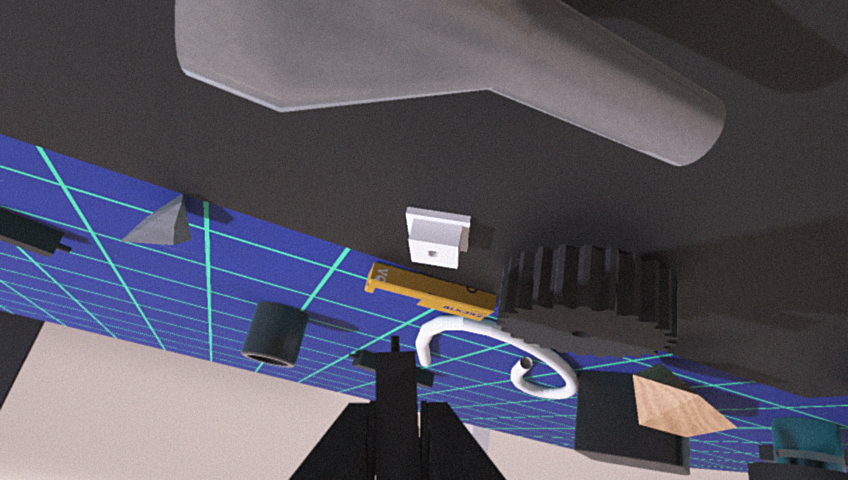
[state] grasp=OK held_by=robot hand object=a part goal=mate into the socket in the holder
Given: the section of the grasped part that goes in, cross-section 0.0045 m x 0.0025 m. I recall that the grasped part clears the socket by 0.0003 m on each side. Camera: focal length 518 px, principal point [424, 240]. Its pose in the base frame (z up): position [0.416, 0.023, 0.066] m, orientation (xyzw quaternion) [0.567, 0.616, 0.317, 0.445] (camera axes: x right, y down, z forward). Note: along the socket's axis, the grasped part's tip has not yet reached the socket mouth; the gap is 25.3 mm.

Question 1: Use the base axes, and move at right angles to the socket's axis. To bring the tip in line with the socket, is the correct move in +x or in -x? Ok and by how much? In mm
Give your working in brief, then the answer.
Move right ≈ 6.0 mm, along [0.12, 0.99, 0.00]
Move away from the camera ≈ -3.8 mm, along [0.99, -0.12, 0.00]
x: 6.0 × 0.12 + -3.8 × 0.99 = -3.0 mm
Answer: -x, 3.0 mm
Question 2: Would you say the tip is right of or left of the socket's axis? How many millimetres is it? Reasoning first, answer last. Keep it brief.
Tip at [394, 338], socket at [433, 254]
Gap along the axis ≈ 25.3 mm
Pushed straight in, it lands at [413, 255]
Its miss has a component of 20.3 px left
Scale that way ≈ 3.41 px/mm
Offset = 20.3 / 3.41 = 6.0 mm
Answer: left, 6.0 mm
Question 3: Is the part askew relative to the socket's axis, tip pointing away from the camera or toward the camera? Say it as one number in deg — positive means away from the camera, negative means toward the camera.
9
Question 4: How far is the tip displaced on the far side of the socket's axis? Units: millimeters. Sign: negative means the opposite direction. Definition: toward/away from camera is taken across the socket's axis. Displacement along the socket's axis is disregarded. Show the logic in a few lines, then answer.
Tip at [394, 338], socket at [433, 254]
Gap along the axis ≈ 25.3 mm
Pushed straight in, it lands at [413, 255]
Its miss has a component of 4.8 px away from the camera
Scale that way ≈ 1.28 px/mm
Offset = 4.8 / 1.28 = 3.8 mm
Answer: 3.8
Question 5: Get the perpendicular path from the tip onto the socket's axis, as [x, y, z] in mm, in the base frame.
[-3.0, 6.4, 0.0]
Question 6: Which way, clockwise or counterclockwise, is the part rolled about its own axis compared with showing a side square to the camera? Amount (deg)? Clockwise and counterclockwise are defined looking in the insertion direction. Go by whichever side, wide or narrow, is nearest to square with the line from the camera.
Can't tell exactly from this view: probably between 20° clockwise and 10° counterclockwise. I'd look again from closer, or from another side.
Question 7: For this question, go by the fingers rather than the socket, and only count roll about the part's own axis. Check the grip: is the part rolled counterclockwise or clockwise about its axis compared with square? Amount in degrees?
Hard to tell from this view: somewhere between 18° clockwise and 11° counterclockwise. A closer look or another angle would help.
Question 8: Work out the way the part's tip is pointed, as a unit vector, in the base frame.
[0.12, -0.24, -0.96]
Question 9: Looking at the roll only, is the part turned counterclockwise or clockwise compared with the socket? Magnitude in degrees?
Can't tell exactly from this view: somewhere between 27° clockwise and 2° counterclockwise. A closer look or another angle would help.
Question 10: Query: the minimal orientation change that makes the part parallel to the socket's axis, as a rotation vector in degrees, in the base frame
[14, 7, 0]
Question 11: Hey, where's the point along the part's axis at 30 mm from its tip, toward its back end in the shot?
[397, 453]
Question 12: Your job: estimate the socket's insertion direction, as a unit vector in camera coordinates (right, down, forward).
[0.19, -0.90, 0.40]
